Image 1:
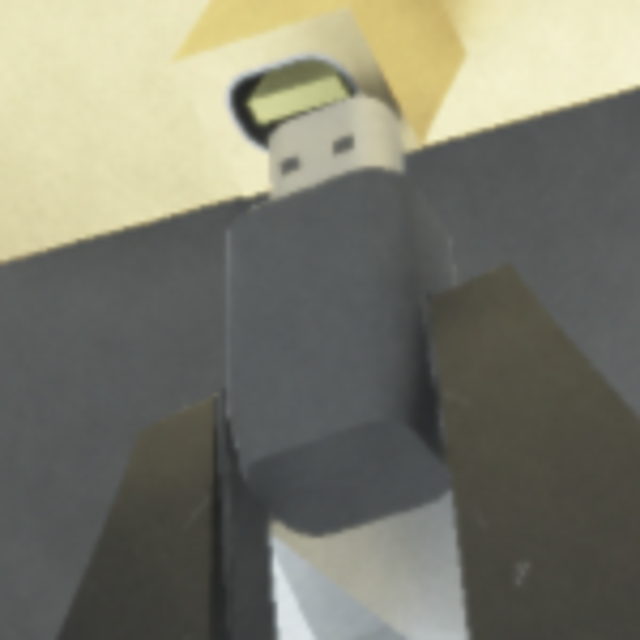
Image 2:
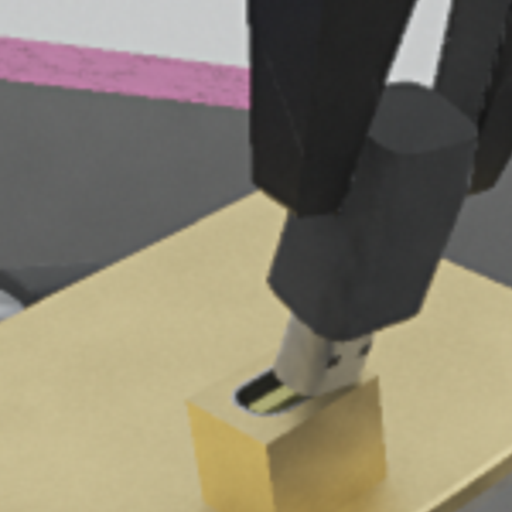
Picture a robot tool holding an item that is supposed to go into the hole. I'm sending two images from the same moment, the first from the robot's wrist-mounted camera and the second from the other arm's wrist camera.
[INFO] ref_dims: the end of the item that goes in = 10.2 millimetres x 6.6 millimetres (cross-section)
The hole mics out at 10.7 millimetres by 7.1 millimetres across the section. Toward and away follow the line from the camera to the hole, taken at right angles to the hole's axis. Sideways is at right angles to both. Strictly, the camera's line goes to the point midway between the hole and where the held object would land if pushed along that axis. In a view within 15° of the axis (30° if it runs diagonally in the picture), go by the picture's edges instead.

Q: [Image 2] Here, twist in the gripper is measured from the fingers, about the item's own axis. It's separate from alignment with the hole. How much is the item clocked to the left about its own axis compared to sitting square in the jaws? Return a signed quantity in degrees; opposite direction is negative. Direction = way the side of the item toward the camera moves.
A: -0.9

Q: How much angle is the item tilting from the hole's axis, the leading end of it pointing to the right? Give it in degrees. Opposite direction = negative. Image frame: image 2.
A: -20.1

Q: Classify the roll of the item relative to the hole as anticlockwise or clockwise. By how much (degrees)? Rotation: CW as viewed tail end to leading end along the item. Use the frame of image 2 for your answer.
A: 1.7° clockwise

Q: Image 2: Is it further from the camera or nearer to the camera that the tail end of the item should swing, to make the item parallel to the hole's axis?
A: Further

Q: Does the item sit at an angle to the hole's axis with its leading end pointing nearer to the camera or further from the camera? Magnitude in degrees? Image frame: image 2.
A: 7.9° further

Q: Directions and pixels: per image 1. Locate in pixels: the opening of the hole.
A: x=294, y=105

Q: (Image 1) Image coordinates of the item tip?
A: x=335, y=135

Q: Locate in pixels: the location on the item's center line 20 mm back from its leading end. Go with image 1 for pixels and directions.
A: x=342, y=333

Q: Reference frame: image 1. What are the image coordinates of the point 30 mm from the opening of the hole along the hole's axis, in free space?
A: x=162, y=336

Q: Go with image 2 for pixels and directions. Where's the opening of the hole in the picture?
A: x=282, y=387

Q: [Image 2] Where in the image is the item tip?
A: x=317, y=371

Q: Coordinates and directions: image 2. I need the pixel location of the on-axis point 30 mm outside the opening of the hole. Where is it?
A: x=250, y=137

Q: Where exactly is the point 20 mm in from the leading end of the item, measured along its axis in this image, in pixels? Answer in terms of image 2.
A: x=369, y=224

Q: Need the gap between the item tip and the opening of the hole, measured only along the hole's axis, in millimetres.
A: 2

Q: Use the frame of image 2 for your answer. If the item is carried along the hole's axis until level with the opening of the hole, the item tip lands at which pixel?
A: x=318, y=384

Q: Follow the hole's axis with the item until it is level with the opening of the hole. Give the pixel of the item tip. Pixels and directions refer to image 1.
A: x=341, y=124

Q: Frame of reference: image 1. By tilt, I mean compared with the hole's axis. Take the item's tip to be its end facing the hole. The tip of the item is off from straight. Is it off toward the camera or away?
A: toward

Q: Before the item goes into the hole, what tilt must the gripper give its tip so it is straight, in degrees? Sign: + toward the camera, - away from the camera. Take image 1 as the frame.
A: -2.9°

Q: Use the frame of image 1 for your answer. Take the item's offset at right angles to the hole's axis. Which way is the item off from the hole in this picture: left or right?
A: right

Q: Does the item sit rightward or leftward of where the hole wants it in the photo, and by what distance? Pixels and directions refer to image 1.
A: Rightward, 4 mm
